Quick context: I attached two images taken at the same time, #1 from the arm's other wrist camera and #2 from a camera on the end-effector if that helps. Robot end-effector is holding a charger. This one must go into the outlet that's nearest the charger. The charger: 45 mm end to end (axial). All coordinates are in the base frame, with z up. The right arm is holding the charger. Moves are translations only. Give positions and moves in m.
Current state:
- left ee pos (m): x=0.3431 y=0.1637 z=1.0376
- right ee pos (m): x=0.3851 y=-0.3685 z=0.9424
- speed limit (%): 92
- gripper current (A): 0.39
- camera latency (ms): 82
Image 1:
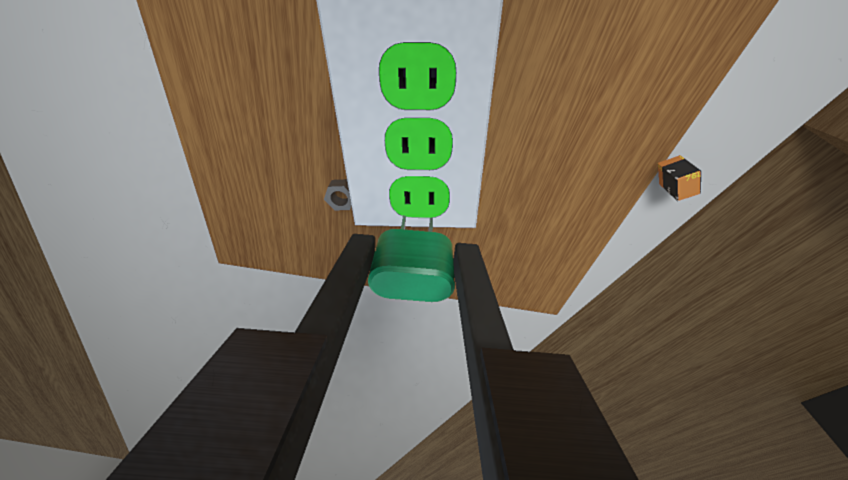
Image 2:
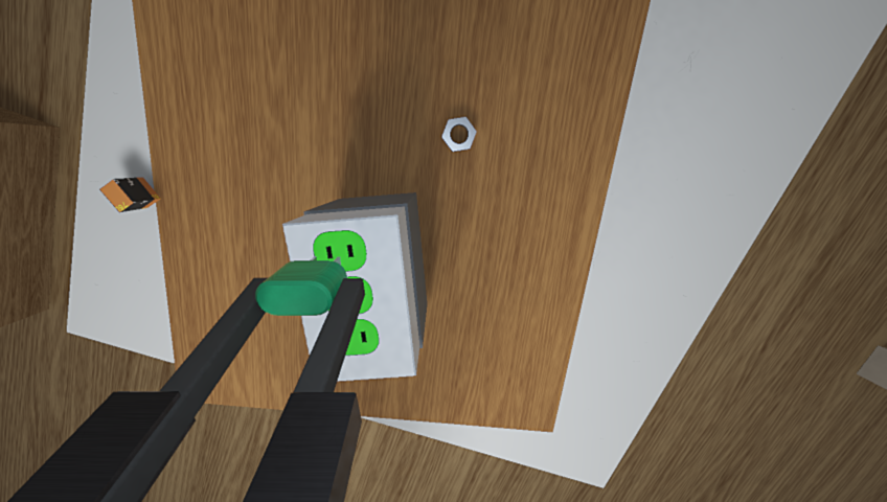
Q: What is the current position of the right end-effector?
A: x=0.3851 y=-0.3685 z=0.9424
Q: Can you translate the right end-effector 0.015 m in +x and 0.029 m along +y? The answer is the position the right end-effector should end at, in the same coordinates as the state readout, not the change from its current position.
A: x=0.4001 y=-0.3395 z=0.9424
